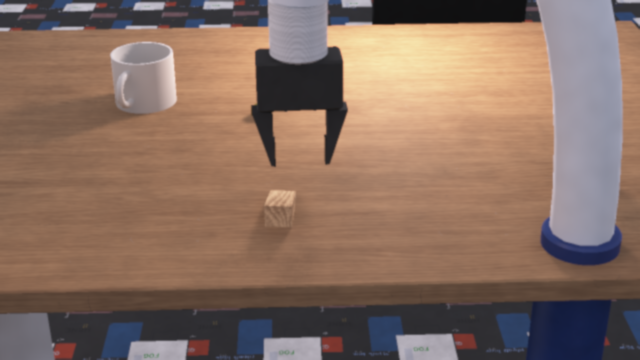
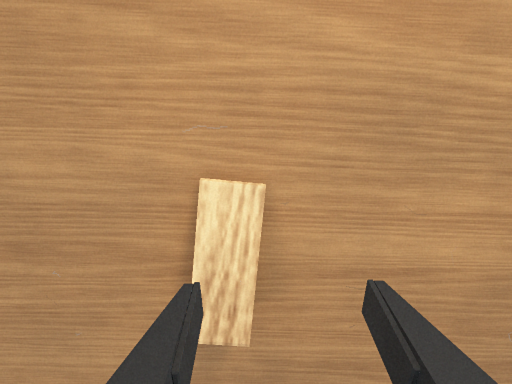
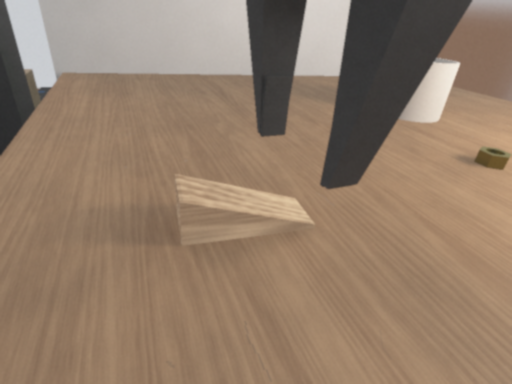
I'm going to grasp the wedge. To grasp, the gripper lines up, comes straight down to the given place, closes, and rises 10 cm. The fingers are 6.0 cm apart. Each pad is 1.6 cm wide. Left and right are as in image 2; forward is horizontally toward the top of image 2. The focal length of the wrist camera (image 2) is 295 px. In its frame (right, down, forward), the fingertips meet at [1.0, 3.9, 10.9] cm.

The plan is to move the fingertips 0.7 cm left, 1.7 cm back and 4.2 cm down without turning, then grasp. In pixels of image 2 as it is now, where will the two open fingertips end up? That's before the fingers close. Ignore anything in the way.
[204, 263] and [318, 262]

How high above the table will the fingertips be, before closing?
1.2 cm

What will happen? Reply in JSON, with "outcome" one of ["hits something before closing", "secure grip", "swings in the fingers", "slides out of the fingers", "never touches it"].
{"outcome": "hits something before closing"}

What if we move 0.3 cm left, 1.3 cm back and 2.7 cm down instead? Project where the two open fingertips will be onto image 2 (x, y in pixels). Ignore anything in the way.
[205, 276] and [332, 274]

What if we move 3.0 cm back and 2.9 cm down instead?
[215, 302] and [335, 300]

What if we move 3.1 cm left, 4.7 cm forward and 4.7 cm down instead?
[140, 141] and [274, 139]
